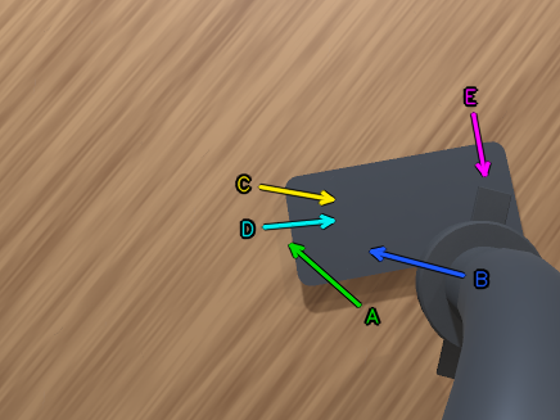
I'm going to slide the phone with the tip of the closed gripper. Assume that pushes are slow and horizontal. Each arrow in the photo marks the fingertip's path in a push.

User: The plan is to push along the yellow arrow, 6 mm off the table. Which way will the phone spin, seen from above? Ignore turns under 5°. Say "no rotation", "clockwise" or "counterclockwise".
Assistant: no rotation
